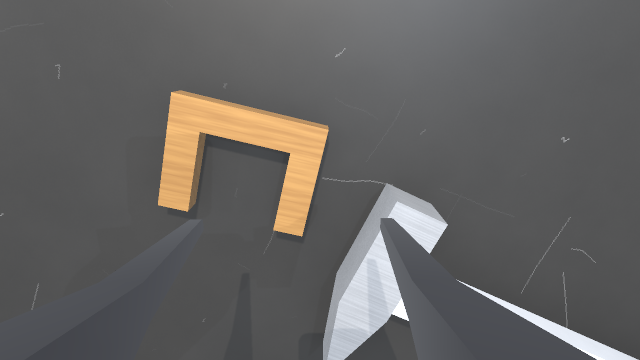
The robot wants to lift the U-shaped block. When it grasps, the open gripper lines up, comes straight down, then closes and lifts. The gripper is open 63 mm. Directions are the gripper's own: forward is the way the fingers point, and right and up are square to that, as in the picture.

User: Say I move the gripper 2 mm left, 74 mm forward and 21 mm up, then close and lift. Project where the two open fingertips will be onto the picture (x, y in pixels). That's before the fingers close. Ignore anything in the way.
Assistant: (237, 130) and (356, 129)

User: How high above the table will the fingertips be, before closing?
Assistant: 7 mm

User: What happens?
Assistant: A finger hits the U-shaped block on the way in.

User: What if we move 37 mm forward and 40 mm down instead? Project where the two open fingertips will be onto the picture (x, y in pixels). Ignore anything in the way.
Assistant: (234, 267) and (364, 267)

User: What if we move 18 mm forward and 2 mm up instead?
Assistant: (216, 200) and (373, 199)

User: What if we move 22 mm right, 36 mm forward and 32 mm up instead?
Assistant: (273, 119) and (422, 118)

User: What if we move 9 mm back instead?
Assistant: (195, 234) and (384, 233)

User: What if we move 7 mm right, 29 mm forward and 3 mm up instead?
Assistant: (238, 190) and (386, 189)

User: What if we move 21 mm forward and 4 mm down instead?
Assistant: (219, 213) and (371, 212)

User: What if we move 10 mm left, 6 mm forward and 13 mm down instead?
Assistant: (186, 249) and (350, 247)
